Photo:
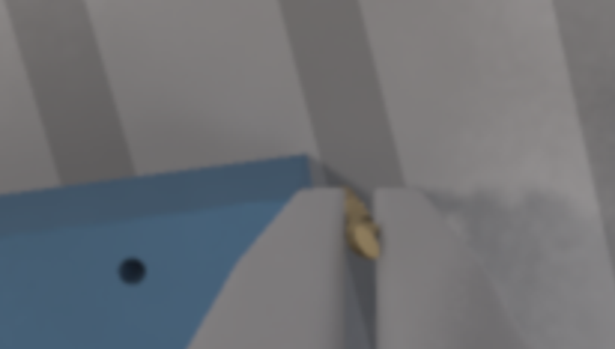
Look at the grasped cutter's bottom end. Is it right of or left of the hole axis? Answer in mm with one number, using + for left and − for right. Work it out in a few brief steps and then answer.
Leading end at [342, 198], hole at [132, 271]
Gap along the axis ≈ 0.3 mm
Pushed straight in, it lands at [342, 197]
Its miss has a component of 212.1 px right
Scale that way ≈ 7.57 px/mm
Offset = 212.1 / 7.57 = 28.0 mm
So: -28.0
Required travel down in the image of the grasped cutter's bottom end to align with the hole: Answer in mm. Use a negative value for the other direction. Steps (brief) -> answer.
Leading end at [342, 198], hole at [132, 271]
Gap along the axis ≈ 0.3 mm
Pushed straight in, it lands at [342, 197]
Its miss has a component of 73.6 px up in the image
Scale that way ≈ 7.39 px/mm
Offset = 73.6 / 7.39 = 10.0 mm
So: +10.0
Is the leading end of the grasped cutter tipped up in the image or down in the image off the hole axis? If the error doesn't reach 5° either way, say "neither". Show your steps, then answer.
Leading end at [342, 198]
50 mm back along its center line: [363, 235]
If it were straight, that would be at [336, 298]
The difference has a component of 62.2 px up in the image
At about 10.35 px/mm, that's 62.2 / 10.35 = 6.0 mm
Its tail end leans asin(6.0 / 50) = 7° that way, so its leading end points down in the image
So: Down
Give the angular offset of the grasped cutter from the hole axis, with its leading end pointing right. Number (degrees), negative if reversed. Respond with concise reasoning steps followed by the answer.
Leading end at [342, 198]
50 mm back along its center line: [363, 235]
If it were straight, that would be at [336, 298]
The difference has a component of 27.5 px right
At about 10.66 px/mm, that's 27.5 / 10.66 = 2.6 mm
Its tail end leans asin(2.6 / 50) = 3° that way, so its leading end points left
So: -3
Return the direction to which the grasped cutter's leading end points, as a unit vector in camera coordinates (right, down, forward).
[-0.05, -0.08, 1.00]
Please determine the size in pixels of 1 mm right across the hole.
7.5
